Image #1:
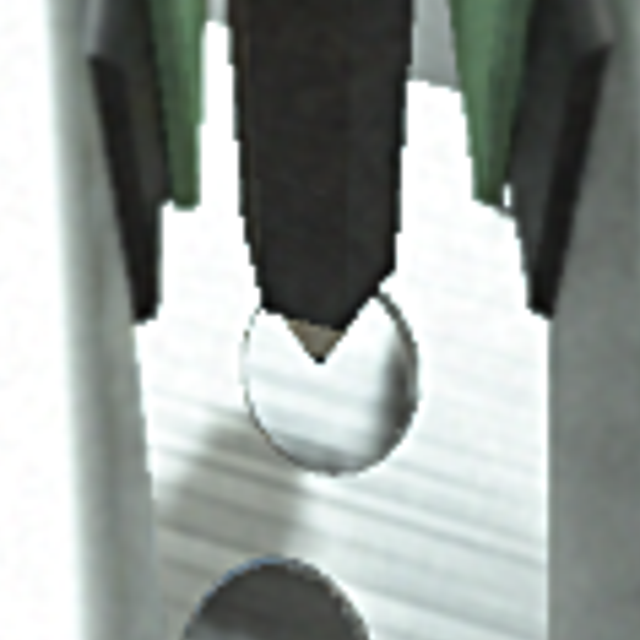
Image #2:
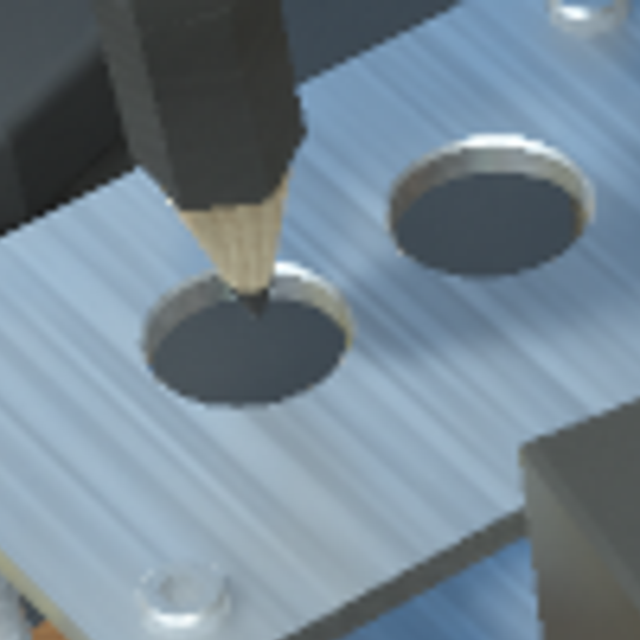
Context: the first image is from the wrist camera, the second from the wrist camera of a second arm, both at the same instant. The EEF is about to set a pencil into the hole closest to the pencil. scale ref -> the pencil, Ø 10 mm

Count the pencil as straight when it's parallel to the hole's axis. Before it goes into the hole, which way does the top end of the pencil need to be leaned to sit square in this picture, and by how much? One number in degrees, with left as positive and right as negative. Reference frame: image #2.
-2°
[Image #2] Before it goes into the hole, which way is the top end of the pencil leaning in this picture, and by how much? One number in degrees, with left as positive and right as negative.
2°
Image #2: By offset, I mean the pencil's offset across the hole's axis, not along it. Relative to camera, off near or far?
Near
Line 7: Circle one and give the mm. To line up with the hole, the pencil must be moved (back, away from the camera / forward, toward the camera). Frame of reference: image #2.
Back, away from the camera, 0.9 mm
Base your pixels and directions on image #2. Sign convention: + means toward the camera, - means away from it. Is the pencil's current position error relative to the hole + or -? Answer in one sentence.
The error is +.
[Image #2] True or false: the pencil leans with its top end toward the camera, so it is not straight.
True
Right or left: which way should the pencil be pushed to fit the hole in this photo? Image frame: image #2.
It should be pushed to the left.
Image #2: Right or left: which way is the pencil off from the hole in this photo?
It's off to the right.
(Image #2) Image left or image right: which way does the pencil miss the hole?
Image right
